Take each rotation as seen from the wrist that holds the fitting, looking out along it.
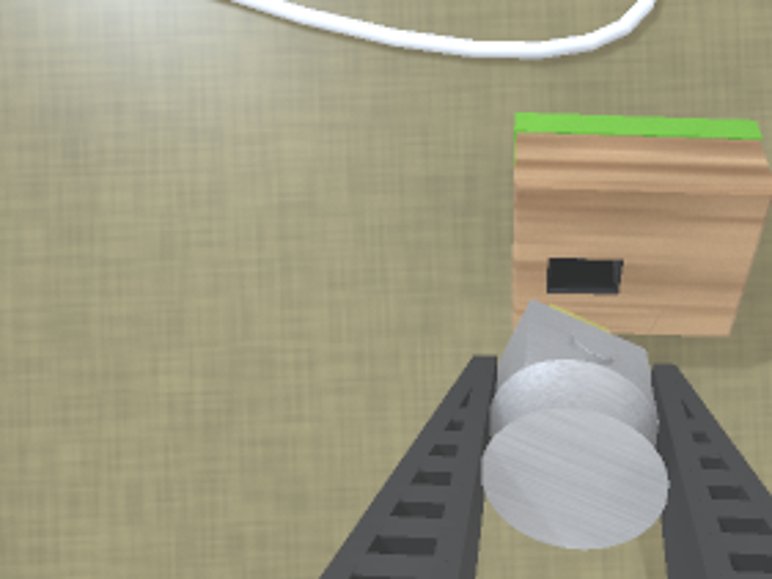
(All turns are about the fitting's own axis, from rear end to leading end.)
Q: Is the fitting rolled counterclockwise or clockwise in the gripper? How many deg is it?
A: Clockwise, 23°
